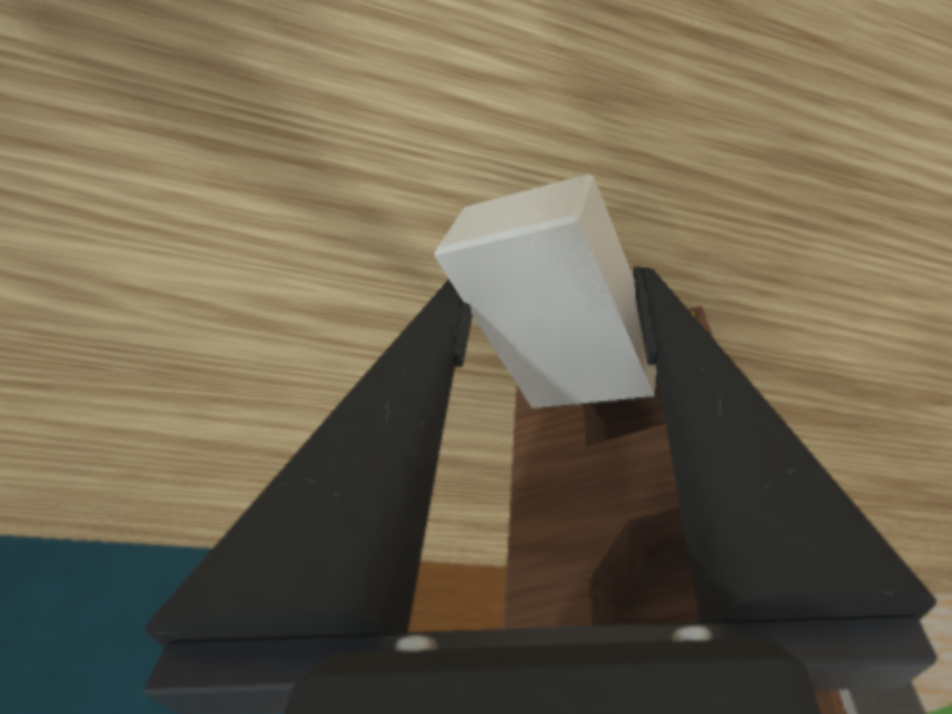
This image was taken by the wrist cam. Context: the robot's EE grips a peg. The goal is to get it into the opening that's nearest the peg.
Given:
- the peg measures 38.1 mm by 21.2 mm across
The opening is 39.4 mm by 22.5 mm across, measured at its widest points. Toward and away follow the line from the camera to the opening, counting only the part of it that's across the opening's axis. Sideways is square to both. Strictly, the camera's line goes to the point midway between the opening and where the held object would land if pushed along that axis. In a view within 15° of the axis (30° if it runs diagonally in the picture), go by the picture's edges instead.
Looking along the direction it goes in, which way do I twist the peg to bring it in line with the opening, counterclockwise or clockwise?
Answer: Twist it 12° counterclockwise.

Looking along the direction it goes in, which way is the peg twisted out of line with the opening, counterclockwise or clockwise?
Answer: It's twisted 12° clockwise out of line.

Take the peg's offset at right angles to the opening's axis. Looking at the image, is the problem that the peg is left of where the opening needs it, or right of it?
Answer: It's left of it.

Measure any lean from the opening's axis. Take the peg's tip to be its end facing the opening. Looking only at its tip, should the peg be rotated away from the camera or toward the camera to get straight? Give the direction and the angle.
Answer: Away from the camera, 4°

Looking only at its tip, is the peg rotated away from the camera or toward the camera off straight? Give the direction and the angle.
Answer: Toward the camera, 4°

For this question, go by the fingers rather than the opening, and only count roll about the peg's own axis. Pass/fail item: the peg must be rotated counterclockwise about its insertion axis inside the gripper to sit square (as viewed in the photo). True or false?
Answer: True

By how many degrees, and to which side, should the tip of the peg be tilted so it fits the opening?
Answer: 3° to the right

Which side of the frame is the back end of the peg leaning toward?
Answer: Right

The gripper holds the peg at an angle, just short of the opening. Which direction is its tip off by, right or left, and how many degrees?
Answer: Left, 3 degrees
